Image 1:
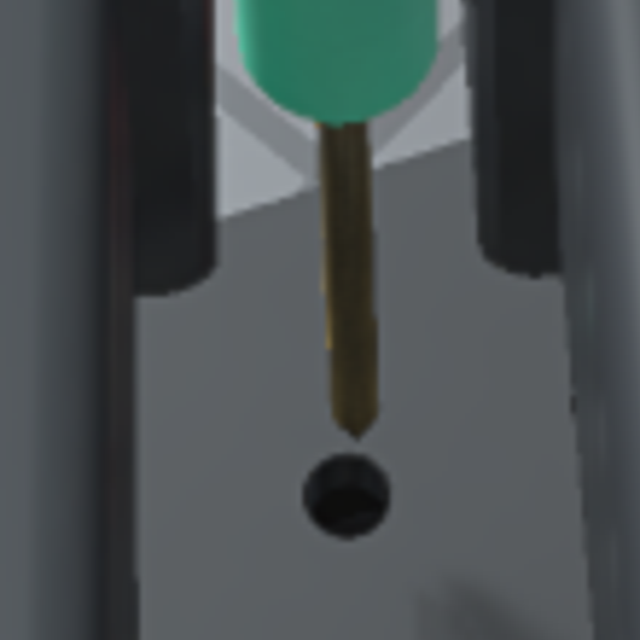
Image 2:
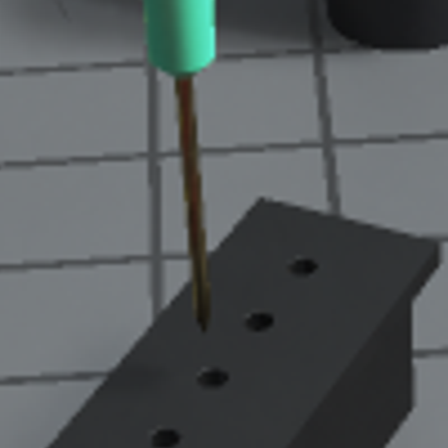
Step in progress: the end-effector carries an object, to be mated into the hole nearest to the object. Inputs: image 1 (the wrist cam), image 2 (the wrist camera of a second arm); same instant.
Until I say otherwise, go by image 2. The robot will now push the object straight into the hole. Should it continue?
Yes. It's lined up and straight, so slide it straight in.

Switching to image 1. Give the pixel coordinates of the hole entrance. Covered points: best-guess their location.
(347, 495)

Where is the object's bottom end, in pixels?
(356, 437)

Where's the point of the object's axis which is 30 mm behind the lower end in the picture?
(340, 81)

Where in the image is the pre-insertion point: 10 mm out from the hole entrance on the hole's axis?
(342, 392)

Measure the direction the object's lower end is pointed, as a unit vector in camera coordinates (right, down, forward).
[0.01, 0.59, 0.80]

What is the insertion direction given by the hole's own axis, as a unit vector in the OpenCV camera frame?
[0.01, 0.59, 0.80]

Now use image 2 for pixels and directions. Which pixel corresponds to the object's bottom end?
(204, 333)

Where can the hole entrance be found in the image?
(212, 378)

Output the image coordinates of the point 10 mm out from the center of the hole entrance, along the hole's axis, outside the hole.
(206, 303)

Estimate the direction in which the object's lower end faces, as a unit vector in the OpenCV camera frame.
[0.05, 0.69, 0.72]

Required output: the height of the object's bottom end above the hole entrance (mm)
6.2 mm

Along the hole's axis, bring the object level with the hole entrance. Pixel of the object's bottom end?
(208, 379)

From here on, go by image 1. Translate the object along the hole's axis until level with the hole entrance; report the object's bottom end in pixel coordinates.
(359, 500)
